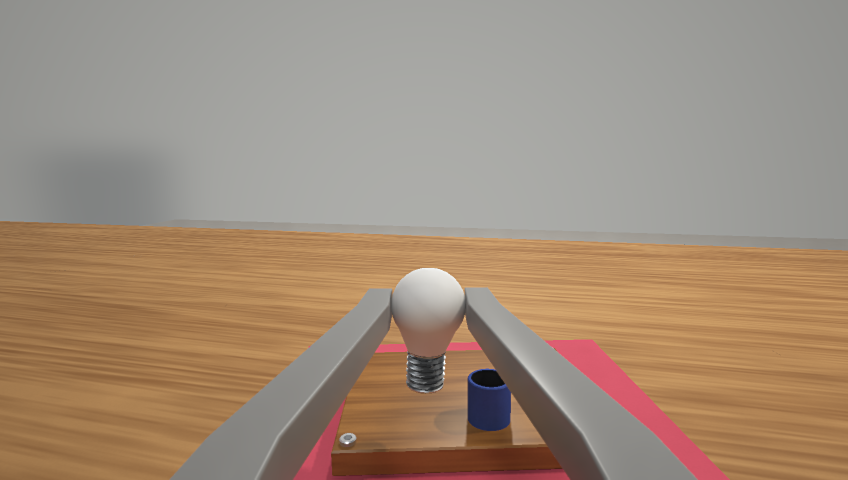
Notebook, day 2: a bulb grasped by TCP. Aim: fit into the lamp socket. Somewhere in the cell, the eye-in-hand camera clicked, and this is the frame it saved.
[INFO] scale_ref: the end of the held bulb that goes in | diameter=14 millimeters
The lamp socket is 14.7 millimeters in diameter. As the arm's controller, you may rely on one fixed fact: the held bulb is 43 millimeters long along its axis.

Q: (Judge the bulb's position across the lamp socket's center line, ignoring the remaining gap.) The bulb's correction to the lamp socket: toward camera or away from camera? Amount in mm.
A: Away from camera, 19.3 mm.
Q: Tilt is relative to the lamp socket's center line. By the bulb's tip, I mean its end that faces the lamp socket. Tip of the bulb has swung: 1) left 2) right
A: 1
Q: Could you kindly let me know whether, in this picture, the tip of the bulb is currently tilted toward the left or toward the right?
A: The tip is tilted toward the left.
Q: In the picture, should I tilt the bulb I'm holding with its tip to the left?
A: No
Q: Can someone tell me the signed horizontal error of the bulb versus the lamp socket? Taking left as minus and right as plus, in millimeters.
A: -24.5 mm
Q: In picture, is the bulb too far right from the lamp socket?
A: No
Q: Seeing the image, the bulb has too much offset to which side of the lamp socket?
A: The left
